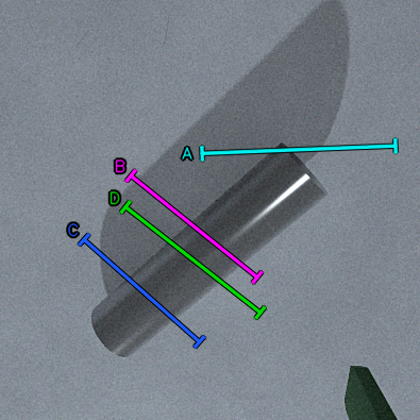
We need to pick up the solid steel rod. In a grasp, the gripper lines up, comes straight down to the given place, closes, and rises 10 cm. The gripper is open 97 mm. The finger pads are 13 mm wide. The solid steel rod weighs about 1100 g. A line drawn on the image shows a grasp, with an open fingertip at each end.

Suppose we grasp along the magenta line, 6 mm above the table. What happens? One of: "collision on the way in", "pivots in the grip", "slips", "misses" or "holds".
holds
